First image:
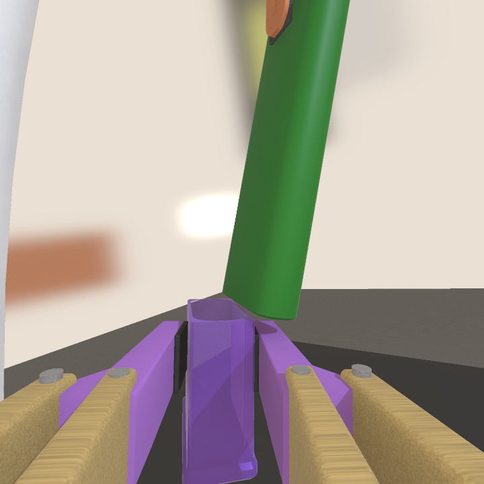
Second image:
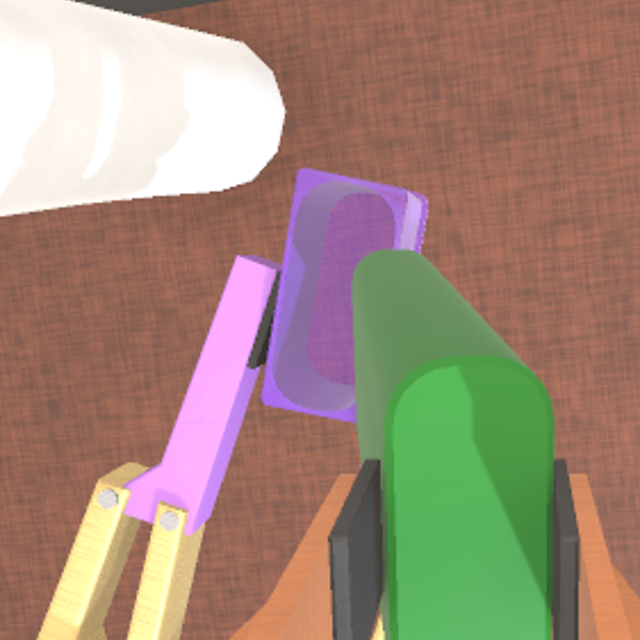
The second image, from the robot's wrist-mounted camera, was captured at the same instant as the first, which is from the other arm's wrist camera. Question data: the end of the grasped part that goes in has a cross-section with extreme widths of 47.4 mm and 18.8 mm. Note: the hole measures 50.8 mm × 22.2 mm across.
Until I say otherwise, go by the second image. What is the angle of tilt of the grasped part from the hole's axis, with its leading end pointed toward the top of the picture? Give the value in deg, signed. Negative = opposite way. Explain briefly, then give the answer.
Leading end at [396, 356]
50 mm back along its center line: [414, 404]
If it were straight, that would be at [374, 382]
The difference has a component of 23.2 px toward the bottom of the picture
At about 5.49 px/mm, that's 23.2 / 5.49 = 4.2 mm
Its back end leans asin(4.2 / 50) = 5° that way, so its leading end points toward the top of the picture
Final answer: +5
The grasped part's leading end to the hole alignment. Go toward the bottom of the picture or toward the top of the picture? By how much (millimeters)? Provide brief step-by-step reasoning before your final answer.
Leading end at [396, 356], hole at [333, 298]
Gap along the axis ≈ 2.8 mm
Pushed straight in, it lands at [397, 355]
Its miss has a component of 57.0 px toward the bottom of the picture
Scale that way ≈ 4.49 px/mm
Offset = 57.0 / 4.49 = 12.7 mm
Final answer: up, 12.7 mm
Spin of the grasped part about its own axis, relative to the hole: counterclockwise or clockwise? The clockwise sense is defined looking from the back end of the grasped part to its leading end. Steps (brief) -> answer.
Across its leading end, its midline runs from [358, 357] to [434, 355]
Matched to the hole, that would run from [358, 349] to [434, 363]
So it's rolled about 12° counterclockwise
Final answer: counterclockwise
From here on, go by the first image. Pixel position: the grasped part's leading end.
[254, 304]
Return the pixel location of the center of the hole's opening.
[215, 307]
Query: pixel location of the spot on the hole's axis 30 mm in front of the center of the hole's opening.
[216, 243]
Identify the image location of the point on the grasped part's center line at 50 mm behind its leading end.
[273, 194]
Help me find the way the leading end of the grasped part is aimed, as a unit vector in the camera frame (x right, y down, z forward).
[-0.17, 0.98, -0.03]
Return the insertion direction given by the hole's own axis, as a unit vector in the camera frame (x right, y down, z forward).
[-0.01, 1.00, -0.05]
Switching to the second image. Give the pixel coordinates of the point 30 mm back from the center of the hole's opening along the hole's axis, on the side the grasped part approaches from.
[312, 305]
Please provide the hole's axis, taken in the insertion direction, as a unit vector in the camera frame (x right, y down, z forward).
[-0.02, -0.20, 0.98]
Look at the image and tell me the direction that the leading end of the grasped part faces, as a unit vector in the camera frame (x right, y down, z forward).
[-0.16, -0.28, 0.95]
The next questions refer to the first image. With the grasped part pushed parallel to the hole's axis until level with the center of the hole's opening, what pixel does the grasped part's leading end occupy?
[254, 310]
